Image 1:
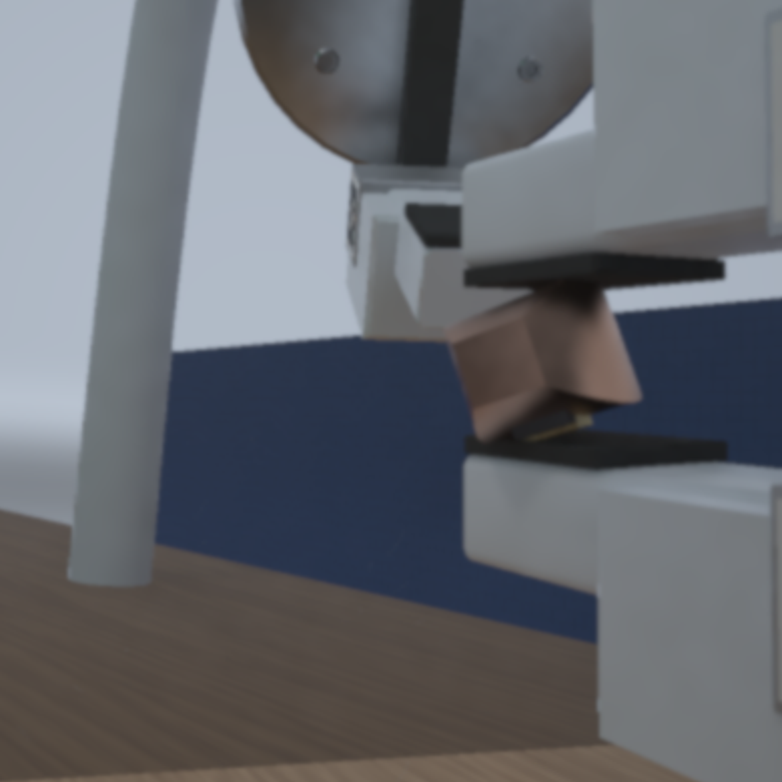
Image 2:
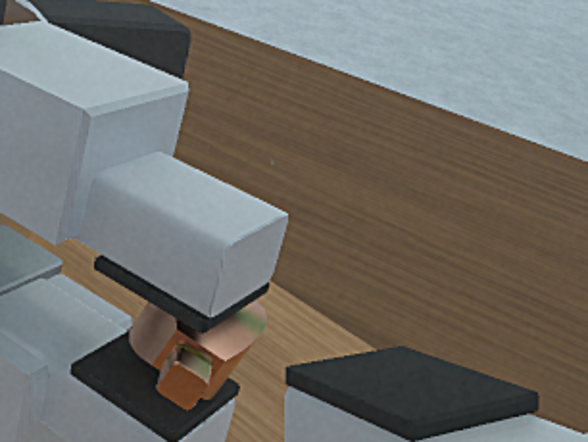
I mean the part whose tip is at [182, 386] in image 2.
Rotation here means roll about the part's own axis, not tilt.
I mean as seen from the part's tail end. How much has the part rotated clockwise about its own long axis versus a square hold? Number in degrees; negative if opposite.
-18
